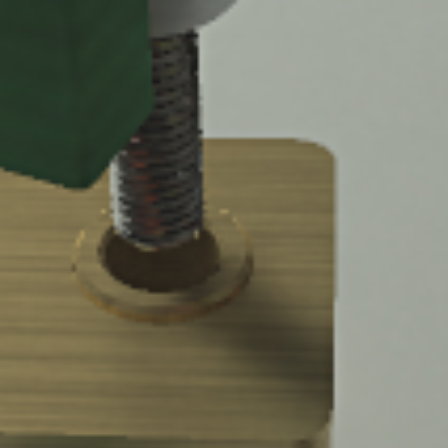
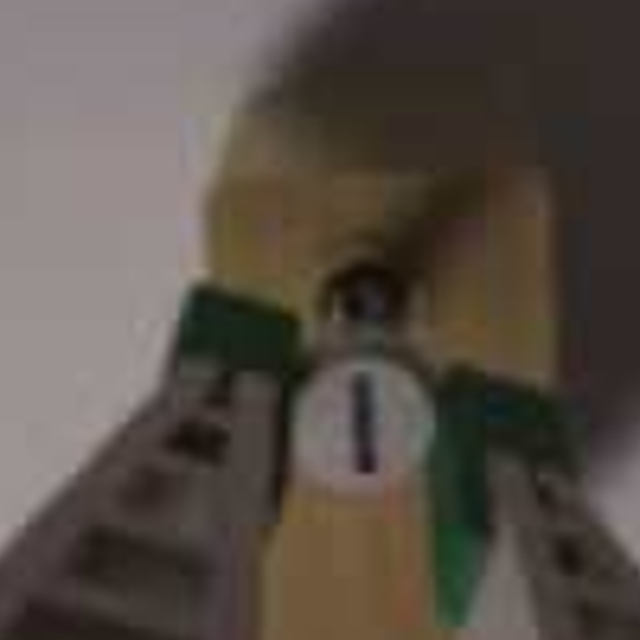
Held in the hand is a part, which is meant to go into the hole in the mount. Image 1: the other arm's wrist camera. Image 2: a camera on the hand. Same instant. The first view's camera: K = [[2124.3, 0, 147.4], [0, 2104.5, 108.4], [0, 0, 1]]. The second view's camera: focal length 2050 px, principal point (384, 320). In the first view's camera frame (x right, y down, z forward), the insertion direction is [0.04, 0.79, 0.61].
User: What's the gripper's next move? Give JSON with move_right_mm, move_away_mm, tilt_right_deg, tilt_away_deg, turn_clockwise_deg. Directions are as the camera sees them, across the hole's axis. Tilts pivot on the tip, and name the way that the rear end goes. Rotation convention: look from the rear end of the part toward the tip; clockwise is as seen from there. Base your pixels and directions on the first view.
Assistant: {"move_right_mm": 0.1, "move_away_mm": -0.3, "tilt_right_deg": 1, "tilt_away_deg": 1, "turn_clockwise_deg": 0}
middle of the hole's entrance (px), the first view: (162, 249)
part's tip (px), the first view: (158, 221)
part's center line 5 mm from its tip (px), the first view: (155, 162)
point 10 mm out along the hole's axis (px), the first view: (157, 129)
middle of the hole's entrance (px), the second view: (366, 305)
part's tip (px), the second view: (363, 315)
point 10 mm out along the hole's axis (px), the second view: (364, 343)
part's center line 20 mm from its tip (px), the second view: (363, 400)
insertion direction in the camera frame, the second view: [0.00, -0.31, 0.95]
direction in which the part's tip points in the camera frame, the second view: [-0.01, -0.32, 0.95]
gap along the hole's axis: 2.2 mm
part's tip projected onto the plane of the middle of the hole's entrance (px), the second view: (363, 307)
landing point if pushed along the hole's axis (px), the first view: (159, 247)
